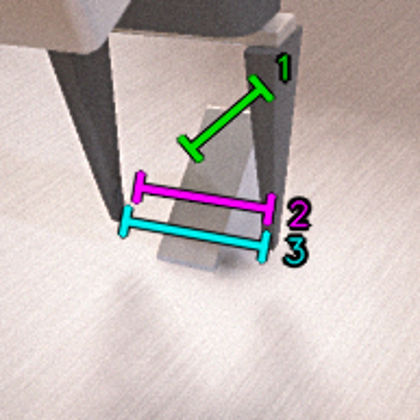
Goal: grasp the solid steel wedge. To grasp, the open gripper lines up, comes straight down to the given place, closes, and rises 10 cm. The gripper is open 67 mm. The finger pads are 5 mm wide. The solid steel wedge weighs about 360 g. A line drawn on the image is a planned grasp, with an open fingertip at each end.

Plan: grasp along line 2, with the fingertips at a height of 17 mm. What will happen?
It's held firmly, and lifts cleanly.
